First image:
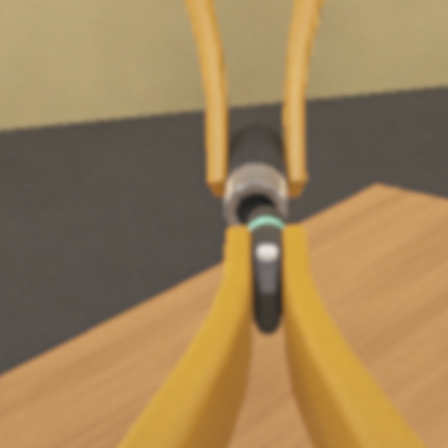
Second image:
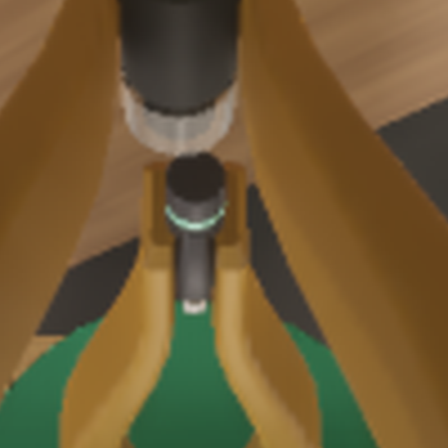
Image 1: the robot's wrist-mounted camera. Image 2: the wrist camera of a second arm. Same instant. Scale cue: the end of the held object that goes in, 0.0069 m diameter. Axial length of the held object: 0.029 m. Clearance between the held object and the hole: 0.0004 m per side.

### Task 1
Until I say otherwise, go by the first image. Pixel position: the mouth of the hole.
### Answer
(256, 212)
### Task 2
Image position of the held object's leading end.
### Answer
(266, 223)
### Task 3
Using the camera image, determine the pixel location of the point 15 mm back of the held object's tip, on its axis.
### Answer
(267, 266)
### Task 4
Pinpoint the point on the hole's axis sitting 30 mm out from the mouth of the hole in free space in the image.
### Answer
(256, 296)
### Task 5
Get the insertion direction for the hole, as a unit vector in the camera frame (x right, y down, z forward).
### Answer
[-0.05, -0.50, 0.86]
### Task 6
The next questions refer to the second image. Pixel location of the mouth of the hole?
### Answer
(179, 108)
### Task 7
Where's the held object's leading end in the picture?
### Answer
(195, 176)
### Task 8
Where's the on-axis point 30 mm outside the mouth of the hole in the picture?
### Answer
(179, 224)
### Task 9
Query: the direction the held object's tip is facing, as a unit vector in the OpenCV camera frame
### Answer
[0.00, -0.54, -0.84]
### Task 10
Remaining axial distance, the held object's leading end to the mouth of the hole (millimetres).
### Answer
10.6 mm
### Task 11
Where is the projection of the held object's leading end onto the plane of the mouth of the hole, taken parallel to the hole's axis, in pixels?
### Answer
(196, 132)
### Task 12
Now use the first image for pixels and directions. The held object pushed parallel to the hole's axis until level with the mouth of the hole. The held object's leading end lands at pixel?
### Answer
(266, 197)
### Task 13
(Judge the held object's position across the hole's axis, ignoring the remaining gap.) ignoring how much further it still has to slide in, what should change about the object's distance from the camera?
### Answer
make it farther
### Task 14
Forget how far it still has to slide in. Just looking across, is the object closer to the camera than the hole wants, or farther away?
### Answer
closer
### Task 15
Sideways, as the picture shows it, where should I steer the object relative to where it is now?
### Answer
Further left
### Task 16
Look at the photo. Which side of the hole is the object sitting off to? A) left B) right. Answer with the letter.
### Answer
B
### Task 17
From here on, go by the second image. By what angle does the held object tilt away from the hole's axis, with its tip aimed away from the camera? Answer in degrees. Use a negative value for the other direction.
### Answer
0
